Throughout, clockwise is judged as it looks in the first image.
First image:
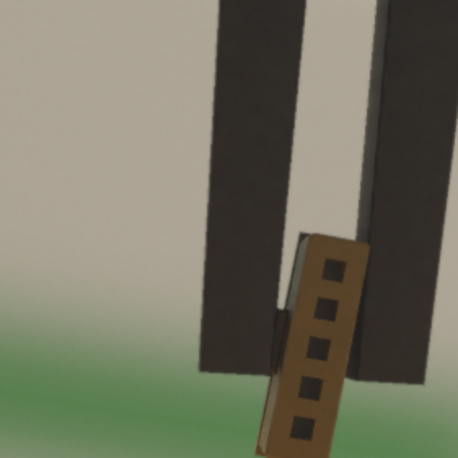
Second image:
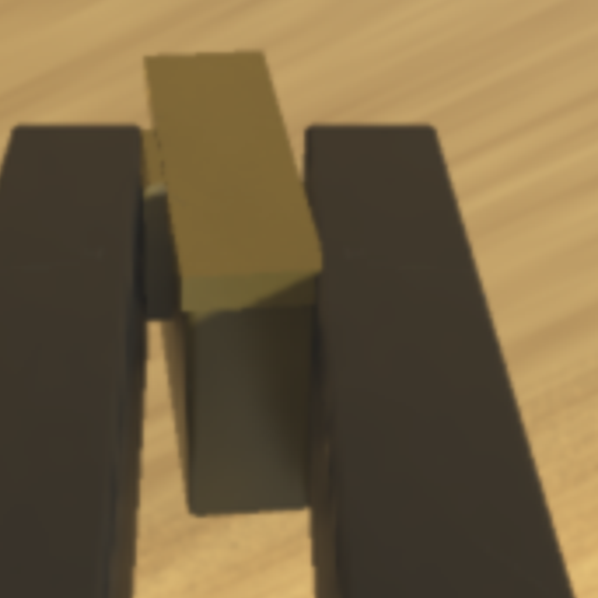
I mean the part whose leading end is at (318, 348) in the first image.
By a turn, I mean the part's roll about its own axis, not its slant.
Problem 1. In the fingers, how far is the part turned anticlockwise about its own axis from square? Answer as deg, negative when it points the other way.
-6
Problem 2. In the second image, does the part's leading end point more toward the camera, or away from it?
away
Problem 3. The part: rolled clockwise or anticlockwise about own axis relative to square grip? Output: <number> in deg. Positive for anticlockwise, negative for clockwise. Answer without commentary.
-6
